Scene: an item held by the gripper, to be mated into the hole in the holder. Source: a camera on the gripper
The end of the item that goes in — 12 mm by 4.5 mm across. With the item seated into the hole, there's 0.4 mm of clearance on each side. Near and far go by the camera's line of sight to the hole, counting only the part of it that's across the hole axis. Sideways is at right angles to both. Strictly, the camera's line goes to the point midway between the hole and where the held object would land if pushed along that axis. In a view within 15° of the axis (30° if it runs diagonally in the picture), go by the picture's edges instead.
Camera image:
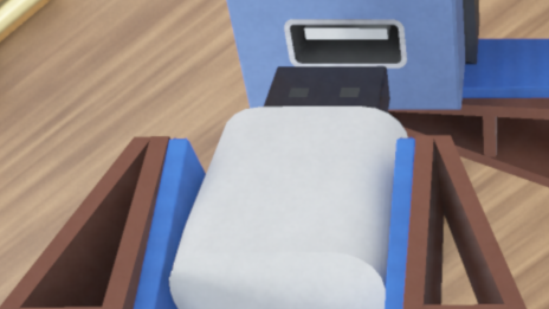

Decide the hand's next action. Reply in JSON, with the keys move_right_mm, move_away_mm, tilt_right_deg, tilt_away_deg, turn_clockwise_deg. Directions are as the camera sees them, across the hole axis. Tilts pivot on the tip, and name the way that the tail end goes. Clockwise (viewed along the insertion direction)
{"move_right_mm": 0.1, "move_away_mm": 0.3, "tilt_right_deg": 0, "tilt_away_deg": 0, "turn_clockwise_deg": 0}

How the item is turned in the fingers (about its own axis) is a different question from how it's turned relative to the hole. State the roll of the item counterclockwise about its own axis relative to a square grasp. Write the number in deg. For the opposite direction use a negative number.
0
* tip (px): (334, 82)
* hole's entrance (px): (346, 43)
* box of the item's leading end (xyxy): [276, 64, 390, 100]
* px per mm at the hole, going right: 8.7
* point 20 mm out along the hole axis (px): (319, 139)
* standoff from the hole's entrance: 9.3 mm
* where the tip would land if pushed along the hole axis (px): (346, 41)
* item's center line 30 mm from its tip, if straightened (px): (284, 262)
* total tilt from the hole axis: 0 deg
